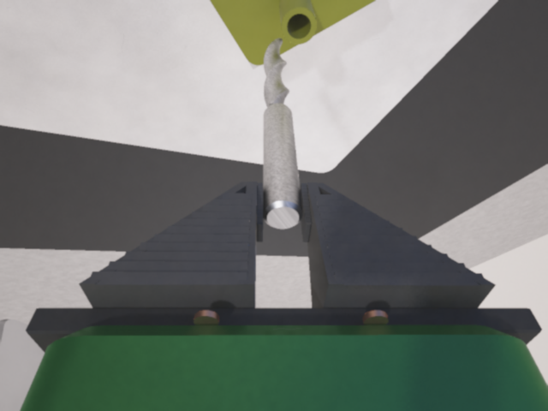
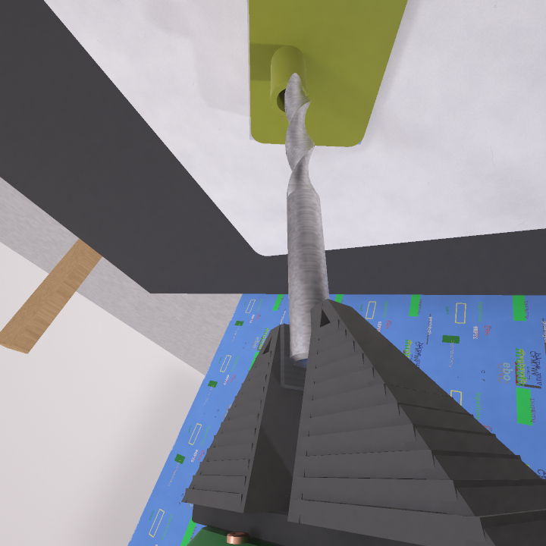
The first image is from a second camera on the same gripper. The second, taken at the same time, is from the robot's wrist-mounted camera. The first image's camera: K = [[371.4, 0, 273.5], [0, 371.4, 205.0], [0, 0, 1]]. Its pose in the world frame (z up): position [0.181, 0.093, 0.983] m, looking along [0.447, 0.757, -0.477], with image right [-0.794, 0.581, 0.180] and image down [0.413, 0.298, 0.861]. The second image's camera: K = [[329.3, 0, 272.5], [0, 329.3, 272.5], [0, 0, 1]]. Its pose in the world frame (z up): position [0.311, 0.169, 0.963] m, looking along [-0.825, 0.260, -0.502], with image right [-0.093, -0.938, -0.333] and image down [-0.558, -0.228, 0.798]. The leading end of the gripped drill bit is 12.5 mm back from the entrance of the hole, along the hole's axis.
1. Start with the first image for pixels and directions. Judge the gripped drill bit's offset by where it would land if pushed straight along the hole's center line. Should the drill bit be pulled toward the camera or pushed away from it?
pulled
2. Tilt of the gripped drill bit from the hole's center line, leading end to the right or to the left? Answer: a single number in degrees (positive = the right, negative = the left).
0.0
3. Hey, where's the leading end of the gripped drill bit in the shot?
(274, 46)
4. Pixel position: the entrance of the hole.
(299, 26)
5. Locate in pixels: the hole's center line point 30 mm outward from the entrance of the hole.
(303, 48)
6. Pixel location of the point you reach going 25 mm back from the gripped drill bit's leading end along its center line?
(275, 66)
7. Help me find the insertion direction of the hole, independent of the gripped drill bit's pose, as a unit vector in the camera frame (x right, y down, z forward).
[-0.02, -0.70, 0.72]
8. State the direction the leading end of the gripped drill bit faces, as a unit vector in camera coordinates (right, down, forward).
[-0.02, -0.70, 0.72]
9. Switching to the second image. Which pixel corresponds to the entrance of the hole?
(289, 100)
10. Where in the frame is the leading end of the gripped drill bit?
(296, 85)
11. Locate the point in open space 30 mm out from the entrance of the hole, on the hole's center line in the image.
(290, 138)
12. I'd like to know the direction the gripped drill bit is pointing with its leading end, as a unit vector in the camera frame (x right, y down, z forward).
[0.00, -0.85, 0.52]
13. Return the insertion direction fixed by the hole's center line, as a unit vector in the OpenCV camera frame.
[0.00, -0.85, 0.52]
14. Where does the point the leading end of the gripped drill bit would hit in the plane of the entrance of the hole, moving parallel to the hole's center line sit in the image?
(295, 70)
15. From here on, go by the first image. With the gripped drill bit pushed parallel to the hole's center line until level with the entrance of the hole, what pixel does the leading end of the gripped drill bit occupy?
(273, 37)
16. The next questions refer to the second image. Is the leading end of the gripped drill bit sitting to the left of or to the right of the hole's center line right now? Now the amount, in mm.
4 mm right
